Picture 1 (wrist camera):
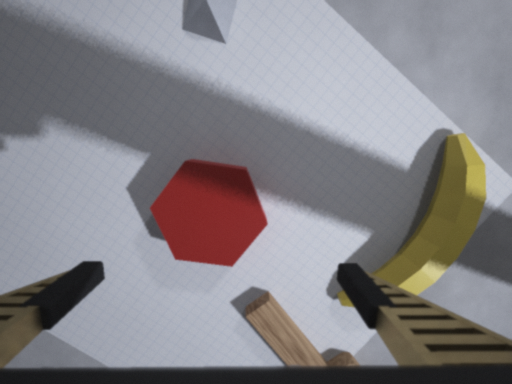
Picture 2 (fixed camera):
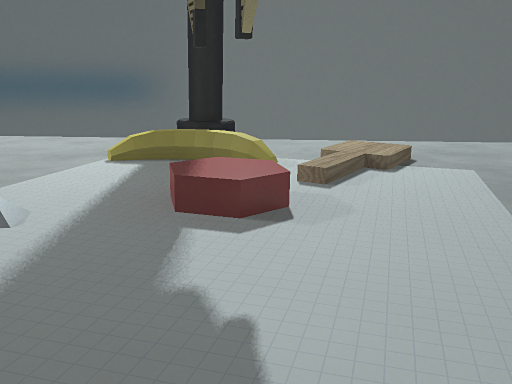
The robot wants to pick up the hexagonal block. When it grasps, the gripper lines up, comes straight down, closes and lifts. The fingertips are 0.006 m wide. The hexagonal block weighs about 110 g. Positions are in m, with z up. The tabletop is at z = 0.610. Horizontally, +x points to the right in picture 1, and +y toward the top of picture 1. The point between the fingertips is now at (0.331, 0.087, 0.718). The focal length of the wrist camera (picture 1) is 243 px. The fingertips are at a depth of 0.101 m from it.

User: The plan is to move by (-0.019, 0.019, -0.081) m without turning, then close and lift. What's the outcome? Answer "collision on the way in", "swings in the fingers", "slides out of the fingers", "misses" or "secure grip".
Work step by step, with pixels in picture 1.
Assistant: Open fingertips: (141, 190) and (274, 192)
Their height above the table: 0.027 m
Way in: clear.
Between the pads: nothing. They close 0.002 m short of it.
Answer: misses
